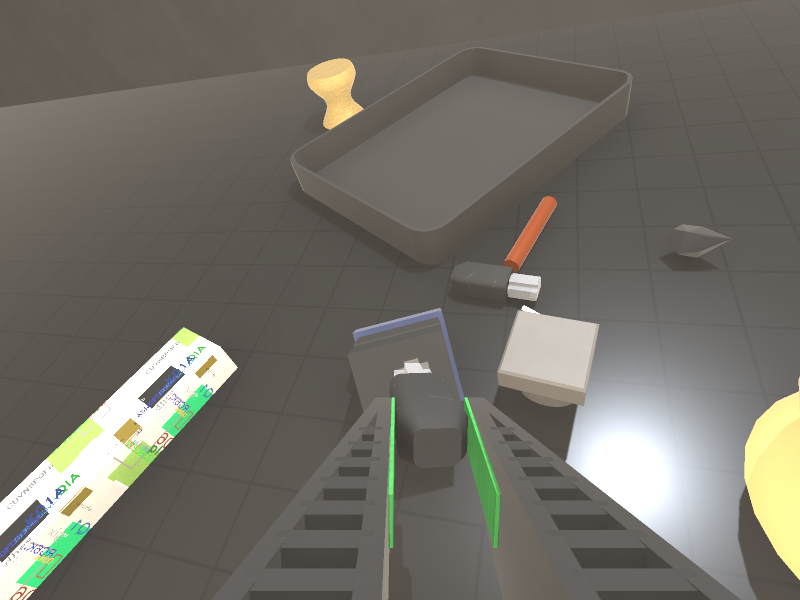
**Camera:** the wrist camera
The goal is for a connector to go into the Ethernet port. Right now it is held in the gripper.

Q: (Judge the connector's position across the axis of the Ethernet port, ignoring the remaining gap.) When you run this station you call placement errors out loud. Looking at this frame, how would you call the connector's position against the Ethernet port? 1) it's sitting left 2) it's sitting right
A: 1
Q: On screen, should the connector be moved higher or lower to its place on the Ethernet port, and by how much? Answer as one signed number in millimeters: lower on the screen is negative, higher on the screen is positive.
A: -4.4 mm
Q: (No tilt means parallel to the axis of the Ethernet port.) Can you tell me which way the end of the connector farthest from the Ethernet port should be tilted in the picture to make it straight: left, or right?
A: Left
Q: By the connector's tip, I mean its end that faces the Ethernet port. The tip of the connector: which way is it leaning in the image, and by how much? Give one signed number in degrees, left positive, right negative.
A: 8°
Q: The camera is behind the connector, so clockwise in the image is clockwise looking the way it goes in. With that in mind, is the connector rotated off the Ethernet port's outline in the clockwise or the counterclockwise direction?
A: It's rotated off in the clockwise direction.
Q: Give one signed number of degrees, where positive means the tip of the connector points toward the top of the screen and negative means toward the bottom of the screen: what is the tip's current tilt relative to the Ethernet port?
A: 5
